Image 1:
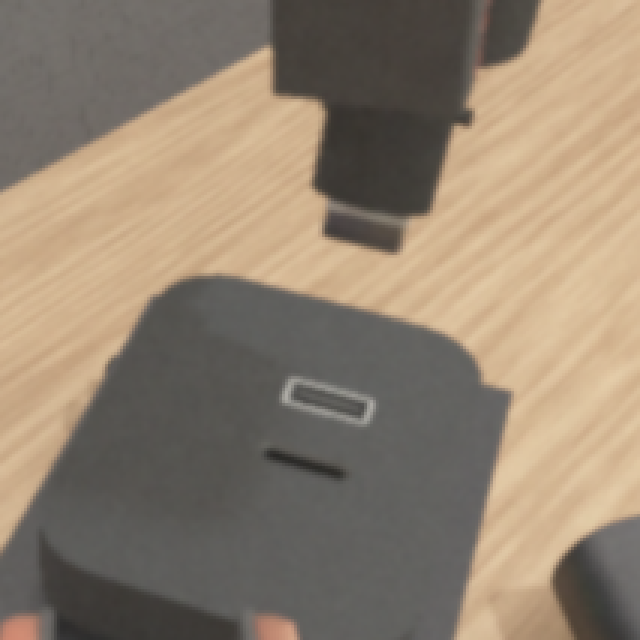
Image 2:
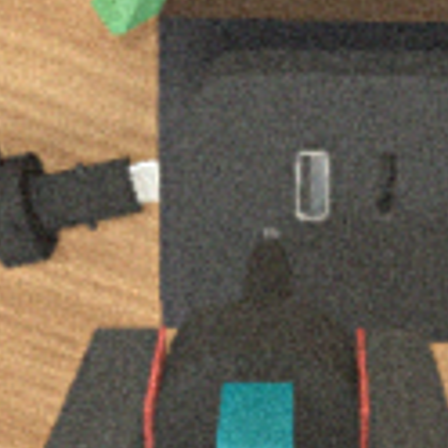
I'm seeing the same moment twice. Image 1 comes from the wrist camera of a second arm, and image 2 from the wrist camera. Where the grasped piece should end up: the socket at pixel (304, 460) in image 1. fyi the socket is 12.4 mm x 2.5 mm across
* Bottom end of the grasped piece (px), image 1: (360, 243)
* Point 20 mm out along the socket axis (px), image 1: (326, 359)
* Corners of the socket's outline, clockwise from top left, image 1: (267, 443), (347, 466), (343, 478), (262, 454)
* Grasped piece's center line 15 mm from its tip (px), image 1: (380, 153)
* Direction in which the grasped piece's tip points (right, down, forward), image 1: [-0.02, 0.69, 0.73]
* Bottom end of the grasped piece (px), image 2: (269, 259)
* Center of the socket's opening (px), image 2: (386, 186)
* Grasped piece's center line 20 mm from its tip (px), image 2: (264, 332)
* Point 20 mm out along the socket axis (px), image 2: (396, 239)
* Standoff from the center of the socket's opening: 25 mm
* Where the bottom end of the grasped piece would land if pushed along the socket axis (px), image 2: (273, 190)
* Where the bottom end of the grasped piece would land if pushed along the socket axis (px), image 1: (332, 370)

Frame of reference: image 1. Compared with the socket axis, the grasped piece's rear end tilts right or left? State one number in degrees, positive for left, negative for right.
0

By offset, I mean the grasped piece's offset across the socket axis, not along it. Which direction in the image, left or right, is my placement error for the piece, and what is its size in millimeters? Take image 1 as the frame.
Right, 1 mm

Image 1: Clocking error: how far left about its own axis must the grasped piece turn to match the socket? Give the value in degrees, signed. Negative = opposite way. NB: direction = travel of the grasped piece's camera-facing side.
0

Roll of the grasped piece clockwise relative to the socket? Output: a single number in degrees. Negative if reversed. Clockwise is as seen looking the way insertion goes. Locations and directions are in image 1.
0

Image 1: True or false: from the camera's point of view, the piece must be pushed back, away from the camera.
False

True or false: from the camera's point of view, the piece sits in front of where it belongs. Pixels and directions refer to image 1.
False
